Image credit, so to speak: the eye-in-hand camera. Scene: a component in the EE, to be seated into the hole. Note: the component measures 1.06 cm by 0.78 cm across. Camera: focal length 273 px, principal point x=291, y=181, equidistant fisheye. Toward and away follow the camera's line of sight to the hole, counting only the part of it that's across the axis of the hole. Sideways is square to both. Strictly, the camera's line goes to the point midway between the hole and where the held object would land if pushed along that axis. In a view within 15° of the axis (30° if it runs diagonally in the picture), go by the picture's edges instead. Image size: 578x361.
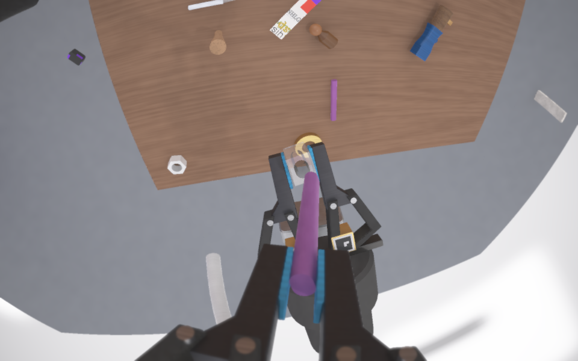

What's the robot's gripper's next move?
Swing the component's rear end 11 degrees to the right, pivoting on its leading end. Move the component 3.0 mm to the left and 3.9 mm nearer to the camera. Then push it straight in.
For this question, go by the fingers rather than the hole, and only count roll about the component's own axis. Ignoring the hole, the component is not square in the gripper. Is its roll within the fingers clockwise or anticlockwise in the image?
Anticlockwise
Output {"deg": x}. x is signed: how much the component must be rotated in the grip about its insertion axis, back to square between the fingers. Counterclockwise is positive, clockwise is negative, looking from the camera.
{"deg": -22}
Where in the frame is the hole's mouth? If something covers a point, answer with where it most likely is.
x=302, y=169
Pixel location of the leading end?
x=311, y=179
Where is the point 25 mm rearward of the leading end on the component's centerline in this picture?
x=310, y=200
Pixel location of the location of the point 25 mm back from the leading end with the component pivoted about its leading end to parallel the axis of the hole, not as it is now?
x=319, y=197
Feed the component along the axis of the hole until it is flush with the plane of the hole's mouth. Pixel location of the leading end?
x=308, y=172
